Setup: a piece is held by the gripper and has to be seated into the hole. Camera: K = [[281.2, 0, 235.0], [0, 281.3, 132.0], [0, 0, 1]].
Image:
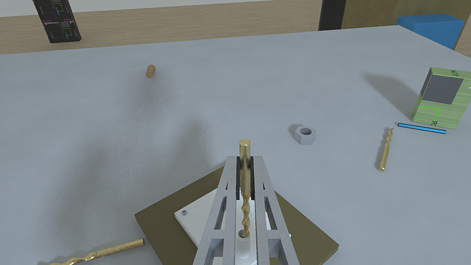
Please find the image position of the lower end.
(245, 235)
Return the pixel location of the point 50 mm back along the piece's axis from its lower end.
(245, 174)
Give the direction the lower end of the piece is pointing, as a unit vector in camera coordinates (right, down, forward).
[0.03, 0.80, 0.59]
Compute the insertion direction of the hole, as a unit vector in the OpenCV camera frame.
[0.03, 0.80, 0.59]
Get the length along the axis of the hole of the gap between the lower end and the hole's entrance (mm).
1 mm
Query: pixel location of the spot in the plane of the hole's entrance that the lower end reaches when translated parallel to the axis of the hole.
(245, 236)
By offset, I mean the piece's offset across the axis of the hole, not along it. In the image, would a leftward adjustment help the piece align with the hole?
Yes
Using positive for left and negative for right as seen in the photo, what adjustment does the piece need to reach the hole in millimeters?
+2 mm
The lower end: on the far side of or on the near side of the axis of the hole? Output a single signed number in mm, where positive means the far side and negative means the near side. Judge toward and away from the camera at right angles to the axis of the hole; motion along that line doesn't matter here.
-2
